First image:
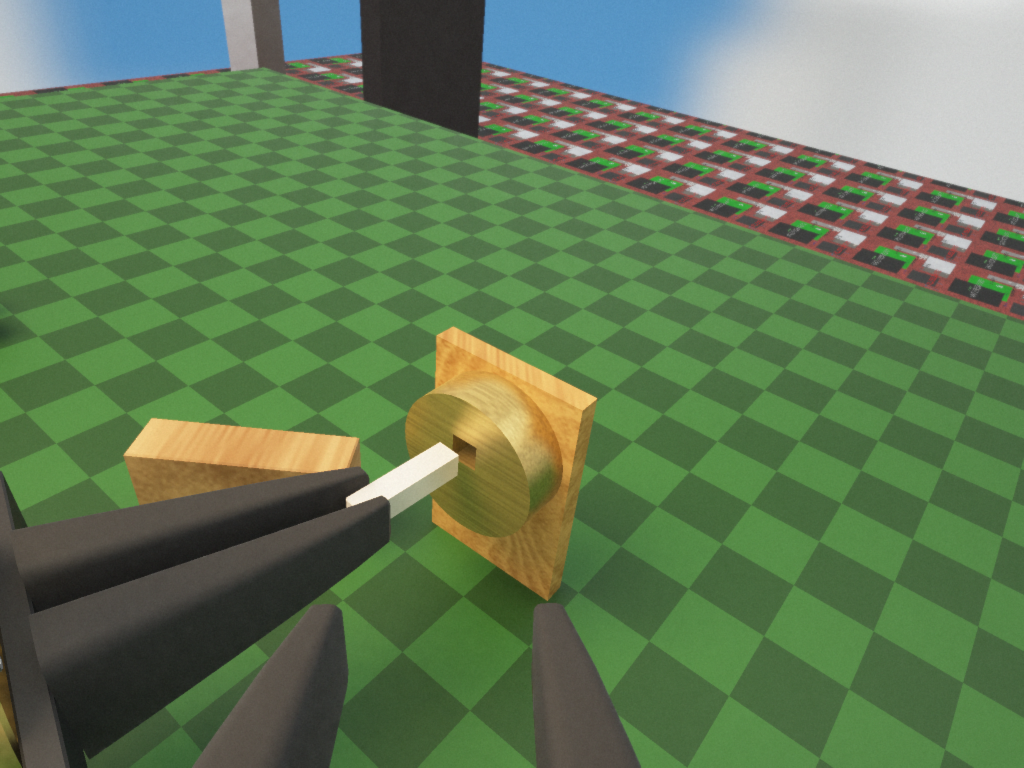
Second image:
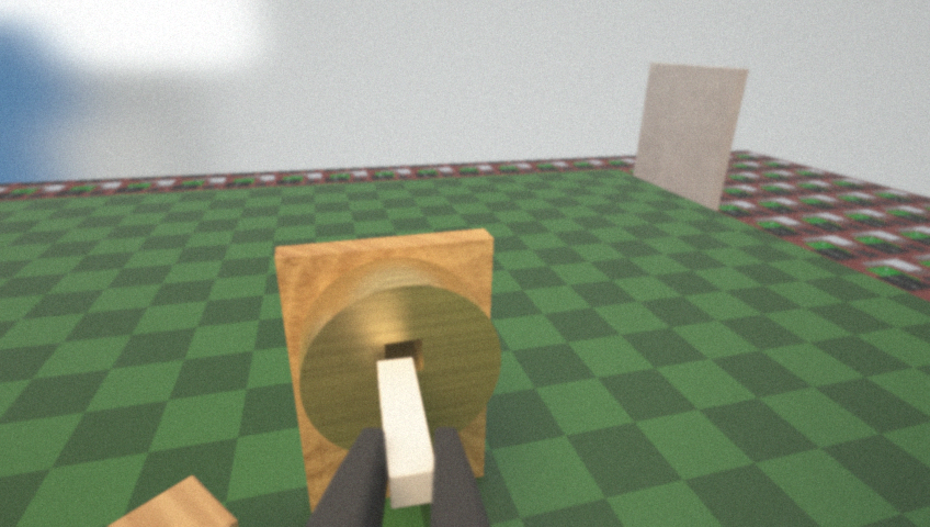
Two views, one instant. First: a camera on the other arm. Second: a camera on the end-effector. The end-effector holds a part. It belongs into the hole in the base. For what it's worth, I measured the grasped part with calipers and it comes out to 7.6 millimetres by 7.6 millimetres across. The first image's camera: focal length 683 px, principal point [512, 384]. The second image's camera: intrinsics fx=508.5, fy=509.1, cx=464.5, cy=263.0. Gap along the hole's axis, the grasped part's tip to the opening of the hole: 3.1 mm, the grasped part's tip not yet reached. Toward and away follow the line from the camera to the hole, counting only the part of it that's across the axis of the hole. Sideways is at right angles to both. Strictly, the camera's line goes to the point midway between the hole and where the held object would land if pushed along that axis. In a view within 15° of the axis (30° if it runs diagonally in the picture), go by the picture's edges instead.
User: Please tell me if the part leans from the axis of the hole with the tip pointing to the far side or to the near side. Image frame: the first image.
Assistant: Near side
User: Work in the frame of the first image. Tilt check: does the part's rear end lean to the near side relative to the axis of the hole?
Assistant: No
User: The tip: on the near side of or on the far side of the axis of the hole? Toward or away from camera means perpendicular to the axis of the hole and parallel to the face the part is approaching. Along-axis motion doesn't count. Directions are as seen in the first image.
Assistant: Far side
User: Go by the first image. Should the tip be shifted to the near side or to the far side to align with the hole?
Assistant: Near side
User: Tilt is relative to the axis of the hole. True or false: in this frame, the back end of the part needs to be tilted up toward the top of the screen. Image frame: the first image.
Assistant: False
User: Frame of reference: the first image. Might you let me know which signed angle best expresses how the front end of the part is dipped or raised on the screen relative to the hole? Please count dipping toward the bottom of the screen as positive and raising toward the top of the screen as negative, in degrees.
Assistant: +4°
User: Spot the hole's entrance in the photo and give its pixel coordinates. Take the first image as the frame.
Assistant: [464, 452]
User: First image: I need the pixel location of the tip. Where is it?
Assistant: [449, 458]
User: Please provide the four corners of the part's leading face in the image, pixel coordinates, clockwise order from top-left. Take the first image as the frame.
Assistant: [440, 441], [459, 454], [458, 474], [440, 461]
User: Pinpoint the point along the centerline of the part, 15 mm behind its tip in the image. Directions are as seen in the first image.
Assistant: [409, 483]
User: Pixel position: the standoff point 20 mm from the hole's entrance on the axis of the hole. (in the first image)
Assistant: [414, 488]
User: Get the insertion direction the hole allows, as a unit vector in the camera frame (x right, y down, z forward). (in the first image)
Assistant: [0.61, -0.42, 0.67]
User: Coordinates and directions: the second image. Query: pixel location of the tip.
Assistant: [395, 373]
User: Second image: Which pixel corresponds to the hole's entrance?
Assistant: [404, 357]
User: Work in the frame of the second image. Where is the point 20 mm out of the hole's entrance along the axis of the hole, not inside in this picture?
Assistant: [422, 413]
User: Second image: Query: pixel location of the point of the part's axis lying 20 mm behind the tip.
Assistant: [404, 434]
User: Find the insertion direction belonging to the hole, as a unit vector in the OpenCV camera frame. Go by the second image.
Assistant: [-0.29, -0.39, 0.88]
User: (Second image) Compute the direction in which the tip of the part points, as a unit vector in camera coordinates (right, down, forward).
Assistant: [-0.21, -0.39, 0.89]
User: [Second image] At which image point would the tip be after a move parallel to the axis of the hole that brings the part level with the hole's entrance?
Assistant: [393, 365]
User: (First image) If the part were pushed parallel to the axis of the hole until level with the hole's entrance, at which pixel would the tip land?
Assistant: [456, 452]
